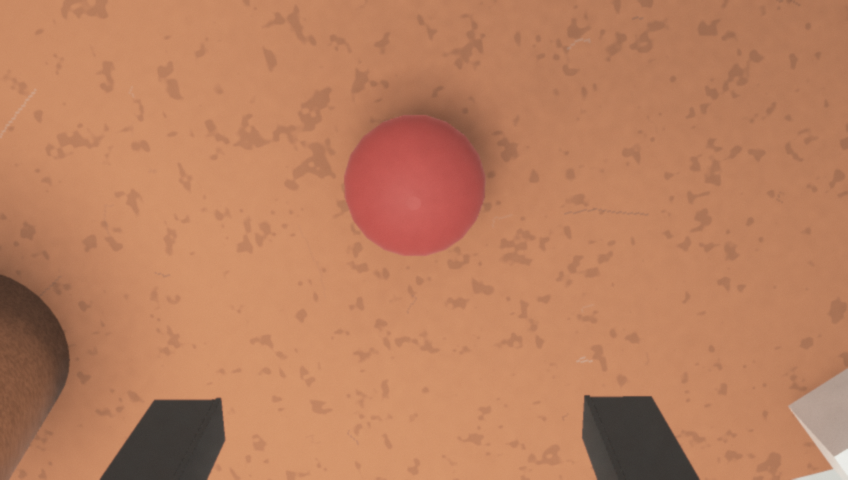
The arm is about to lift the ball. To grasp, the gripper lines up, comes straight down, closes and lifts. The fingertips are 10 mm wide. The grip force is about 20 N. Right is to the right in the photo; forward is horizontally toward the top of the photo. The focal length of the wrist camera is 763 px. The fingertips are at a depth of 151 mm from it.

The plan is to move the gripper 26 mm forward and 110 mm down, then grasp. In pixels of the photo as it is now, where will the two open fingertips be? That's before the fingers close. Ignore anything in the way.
(301, 172) and (519, 170)

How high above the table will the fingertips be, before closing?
6 mm

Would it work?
Yes

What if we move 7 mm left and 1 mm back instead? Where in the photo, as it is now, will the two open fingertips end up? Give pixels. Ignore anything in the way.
(190, 425) and (547, 422)
